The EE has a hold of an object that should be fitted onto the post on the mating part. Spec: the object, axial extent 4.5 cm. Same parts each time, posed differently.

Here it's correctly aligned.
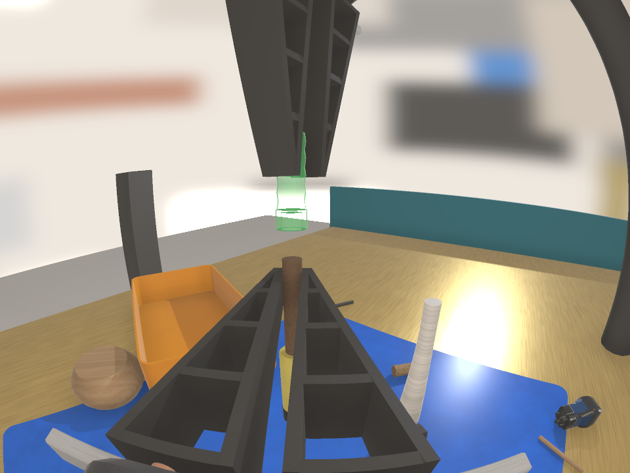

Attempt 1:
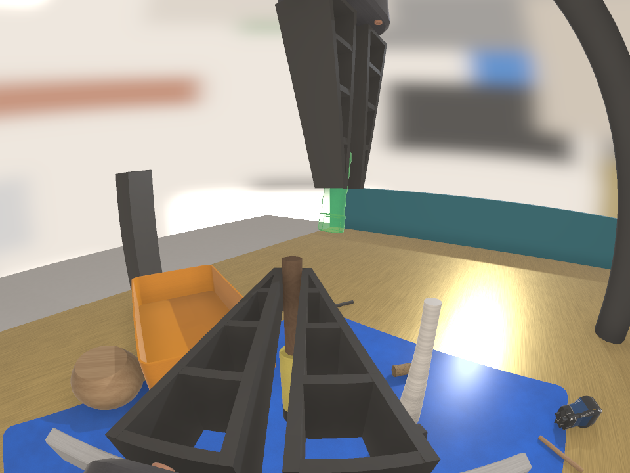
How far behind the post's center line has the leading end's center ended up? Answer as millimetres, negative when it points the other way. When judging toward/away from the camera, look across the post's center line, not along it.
28.4
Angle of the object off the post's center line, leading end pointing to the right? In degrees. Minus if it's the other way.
-7
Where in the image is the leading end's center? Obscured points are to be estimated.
(330, 230)
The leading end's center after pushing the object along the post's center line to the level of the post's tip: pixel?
(330, 246)
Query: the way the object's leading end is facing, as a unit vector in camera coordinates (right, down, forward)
[-0.11, 0.98, 0.15]

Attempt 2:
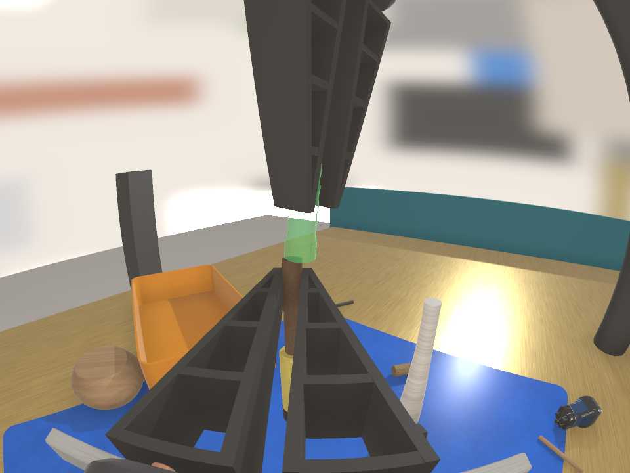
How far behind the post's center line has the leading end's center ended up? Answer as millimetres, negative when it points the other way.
-3.2
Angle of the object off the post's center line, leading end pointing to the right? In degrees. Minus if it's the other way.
-4
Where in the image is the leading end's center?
(299, 257)
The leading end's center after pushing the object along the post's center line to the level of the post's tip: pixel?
(299, 260)
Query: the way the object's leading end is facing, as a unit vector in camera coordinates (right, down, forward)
[-0.08, 0.96, 0.26]

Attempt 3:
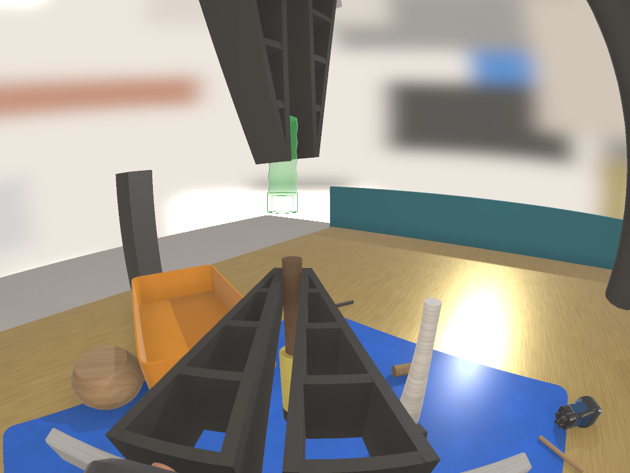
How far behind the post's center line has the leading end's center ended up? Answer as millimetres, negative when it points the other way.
3.4
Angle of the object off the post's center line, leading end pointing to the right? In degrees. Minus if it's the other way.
-1
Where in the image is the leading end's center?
(282, 212)
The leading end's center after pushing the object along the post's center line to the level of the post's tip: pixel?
(283, 257)
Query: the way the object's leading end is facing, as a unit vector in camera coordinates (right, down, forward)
[-0.01, 0.98, 0.18]

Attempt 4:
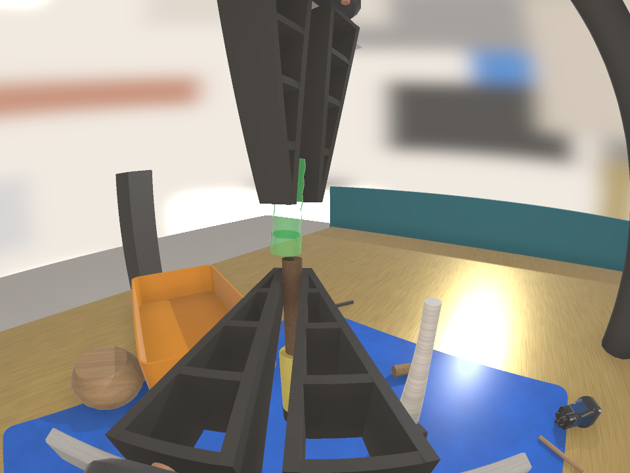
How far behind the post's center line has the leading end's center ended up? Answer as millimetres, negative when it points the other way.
2.3
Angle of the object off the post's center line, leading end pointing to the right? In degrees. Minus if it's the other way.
-4
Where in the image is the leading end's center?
(285, 252)
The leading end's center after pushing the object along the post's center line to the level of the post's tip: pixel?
(285, 257)
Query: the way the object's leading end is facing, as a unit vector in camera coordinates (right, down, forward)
[-0.08, 0.97, 0.24]

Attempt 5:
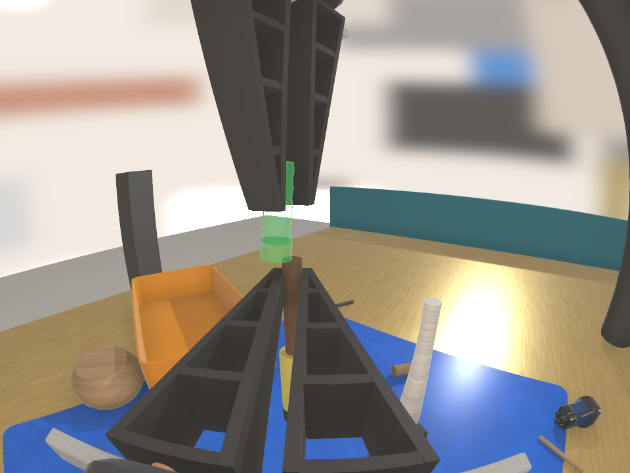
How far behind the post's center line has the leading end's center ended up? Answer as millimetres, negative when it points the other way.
-2.7
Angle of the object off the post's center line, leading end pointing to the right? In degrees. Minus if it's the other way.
-3
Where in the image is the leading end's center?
(276, 259)
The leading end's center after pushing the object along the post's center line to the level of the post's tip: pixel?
(276, 260)
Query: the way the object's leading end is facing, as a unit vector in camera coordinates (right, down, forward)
[-0.06, 0.98, 0.20]
